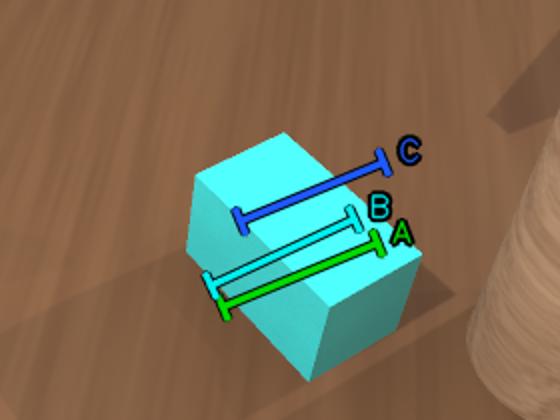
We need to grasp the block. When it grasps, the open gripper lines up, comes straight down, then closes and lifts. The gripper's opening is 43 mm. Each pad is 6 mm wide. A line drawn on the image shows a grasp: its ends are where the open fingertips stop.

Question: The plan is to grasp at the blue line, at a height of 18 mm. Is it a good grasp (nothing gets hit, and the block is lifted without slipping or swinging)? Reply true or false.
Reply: false
